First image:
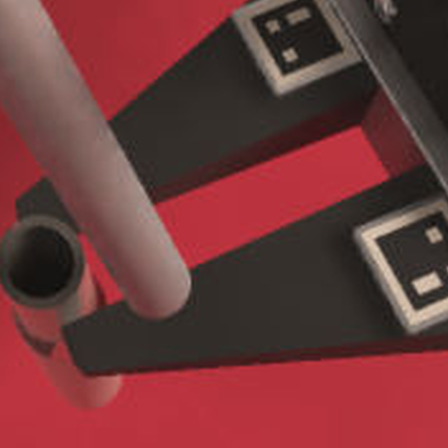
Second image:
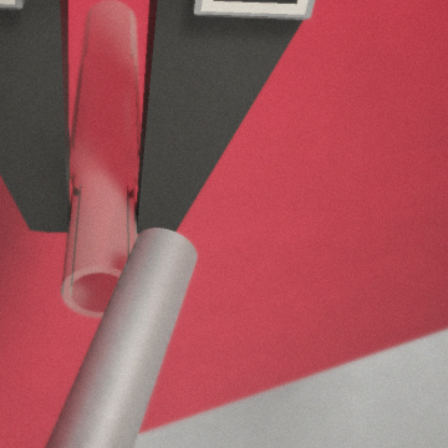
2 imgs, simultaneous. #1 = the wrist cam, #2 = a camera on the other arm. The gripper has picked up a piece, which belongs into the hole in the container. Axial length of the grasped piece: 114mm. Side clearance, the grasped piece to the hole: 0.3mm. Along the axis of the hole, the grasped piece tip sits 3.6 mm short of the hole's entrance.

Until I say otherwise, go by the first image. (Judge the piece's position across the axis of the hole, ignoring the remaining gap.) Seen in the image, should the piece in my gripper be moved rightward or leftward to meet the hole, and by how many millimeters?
Leftward, 18.0 mm

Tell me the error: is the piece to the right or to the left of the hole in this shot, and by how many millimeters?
To the right, 18.0 millimeters

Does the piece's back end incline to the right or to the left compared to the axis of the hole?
Left

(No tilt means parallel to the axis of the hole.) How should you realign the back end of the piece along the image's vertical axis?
Tilt it down

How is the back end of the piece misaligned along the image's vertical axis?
Tilted up

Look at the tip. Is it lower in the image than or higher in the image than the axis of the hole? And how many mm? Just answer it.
Lower, 4.8 mm

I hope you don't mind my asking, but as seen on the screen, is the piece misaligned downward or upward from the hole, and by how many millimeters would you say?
Downward, 4.8 mm
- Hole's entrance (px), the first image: [39, 261]
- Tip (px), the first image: [156, 284]
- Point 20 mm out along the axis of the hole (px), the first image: [26, 231]
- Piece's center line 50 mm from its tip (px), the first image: [48, 103]
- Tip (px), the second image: [166, 250]
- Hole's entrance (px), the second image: [99, 293]
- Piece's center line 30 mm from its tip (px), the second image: [100, 419]
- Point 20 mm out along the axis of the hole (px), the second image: [96, 389]
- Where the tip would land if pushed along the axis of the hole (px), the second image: [164, 235]
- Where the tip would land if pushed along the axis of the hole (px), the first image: [157, 289]
